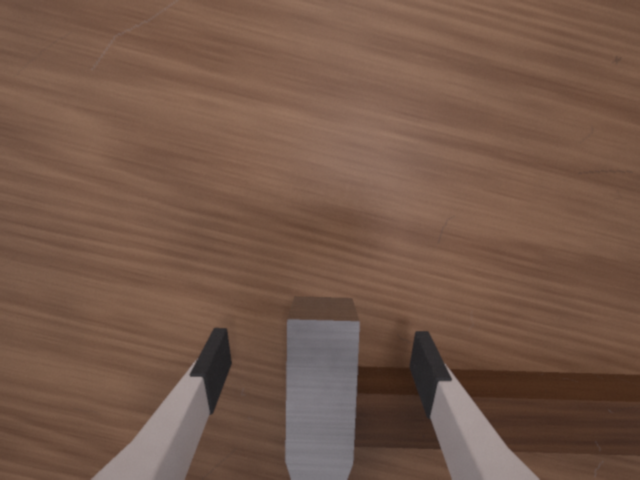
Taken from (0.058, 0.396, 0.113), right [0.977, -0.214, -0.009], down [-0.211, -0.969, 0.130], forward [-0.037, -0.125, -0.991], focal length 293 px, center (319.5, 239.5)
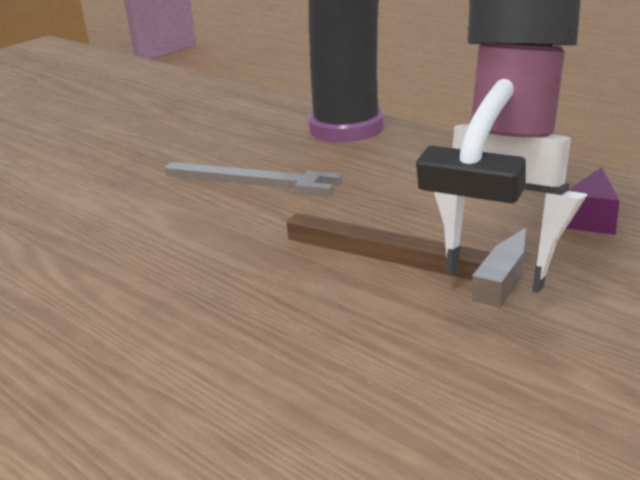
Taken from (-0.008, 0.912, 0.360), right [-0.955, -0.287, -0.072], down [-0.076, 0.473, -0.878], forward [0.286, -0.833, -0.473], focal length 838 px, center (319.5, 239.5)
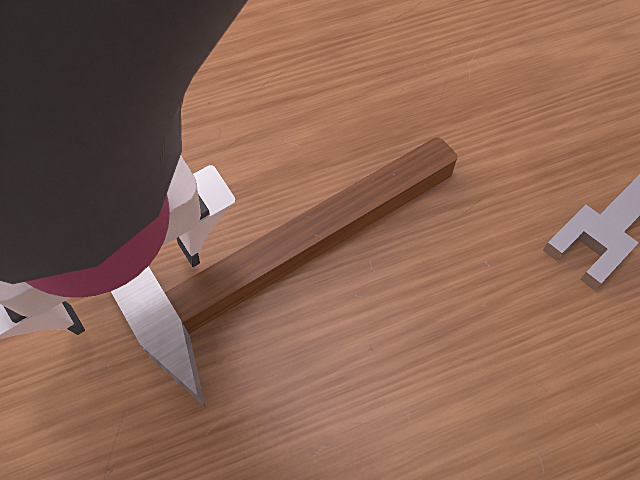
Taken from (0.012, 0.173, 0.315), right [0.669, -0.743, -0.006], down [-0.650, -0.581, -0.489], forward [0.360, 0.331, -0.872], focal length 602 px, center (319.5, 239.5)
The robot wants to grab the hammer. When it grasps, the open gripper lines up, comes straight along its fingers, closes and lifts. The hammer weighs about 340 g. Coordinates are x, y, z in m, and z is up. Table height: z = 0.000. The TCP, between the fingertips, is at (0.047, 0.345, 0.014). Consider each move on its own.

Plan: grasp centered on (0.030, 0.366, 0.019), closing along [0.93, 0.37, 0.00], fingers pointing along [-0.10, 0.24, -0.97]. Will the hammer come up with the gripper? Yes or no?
No

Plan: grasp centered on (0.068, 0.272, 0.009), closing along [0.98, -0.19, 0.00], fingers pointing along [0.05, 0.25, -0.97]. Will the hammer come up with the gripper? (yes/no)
no

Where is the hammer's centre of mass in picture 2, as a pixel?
(487, 266)

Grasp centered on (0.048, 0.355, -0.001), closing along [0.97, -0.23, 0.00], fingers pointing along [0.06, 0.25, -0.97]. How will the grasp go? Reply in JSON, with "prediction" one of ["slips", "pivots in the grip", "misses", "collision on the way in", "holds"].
{"prediction": "collision on the way in"}

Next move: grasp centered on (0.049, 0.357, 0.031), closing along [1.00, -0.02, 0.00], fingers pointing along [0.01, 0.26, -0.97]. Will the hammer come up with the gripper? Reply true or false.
false

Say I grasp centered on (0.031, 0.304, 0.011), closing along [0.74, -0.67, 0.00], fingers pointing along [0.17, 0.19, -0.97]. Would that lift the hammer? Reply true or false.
true

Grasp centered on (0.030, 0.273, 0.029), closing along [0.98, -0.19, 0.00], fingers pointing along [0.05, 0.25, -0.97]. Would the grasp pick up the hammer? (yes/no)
no

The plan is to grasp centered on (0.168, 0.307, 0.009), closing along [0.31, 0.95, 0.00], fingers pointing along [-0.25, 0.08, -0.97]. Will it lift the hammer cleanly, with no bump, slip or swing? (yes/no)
no

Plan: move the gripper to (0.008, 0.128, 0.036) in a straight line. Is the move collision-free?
No

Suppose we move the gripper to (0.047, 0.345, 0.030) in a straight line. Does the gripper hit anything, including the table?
No.
